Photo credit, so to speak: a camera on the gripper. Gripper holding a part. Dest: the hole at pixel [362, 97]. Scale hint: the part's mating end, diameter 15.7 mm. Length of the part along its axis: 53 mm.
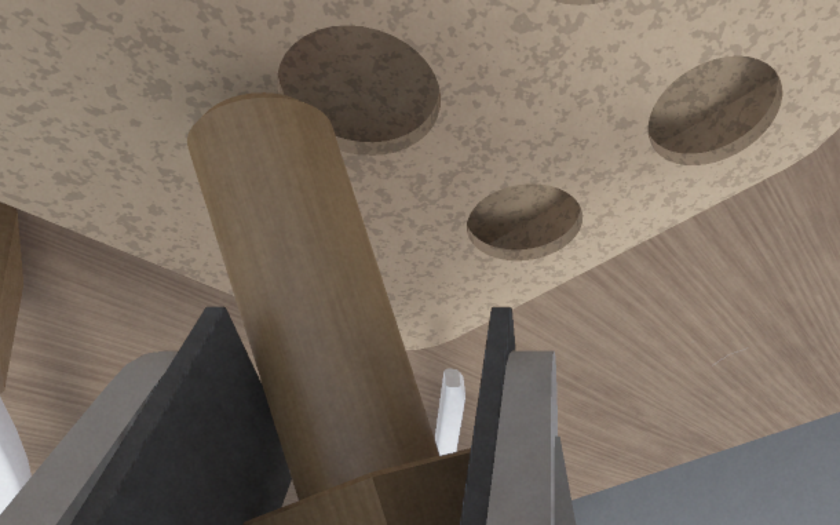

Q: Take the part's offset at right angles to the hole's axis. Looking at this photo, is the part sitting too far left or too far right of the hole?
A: It's sitting too far left.

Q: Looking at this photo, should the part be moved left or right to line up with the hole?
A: It should be moved right.

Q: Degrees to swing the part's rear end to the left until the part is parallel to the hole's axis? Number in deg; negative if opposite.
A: 15

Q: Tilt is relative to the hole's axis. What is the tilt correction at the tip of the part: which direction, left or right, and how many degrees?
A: Right, 15°

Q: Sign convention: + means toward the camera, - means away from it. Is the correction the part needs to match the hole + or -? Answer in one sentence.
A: The correction is +.

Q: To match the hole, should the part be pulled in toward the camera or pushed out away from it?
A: Pulled in

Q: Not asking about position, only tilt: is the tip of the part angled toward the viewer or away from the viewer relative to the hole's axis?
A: toward

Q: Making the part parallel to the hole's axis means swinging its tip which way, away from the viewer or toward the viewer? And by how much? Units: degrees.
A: 14° away

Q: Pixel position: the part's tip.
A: [258, 125]

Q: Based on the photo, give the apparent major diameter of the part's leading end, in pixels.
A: 113

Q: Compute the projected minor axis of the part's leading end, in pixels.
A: 61

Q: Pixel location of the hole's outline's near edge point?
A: [366, 27]

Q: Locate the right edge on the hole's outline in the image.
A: [439, 109]

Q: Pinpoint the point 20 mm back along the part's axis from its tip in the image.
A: [310, 287]

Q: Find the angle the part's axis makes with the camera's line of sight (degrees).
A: 59

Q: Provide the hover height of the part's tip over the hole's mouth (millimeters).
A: 2

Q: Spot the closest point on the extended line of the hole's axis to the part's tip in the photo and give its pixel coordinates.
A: [362, 111]

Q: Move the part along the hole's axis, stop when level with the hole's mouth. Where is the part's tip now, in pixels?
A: [259, 110]
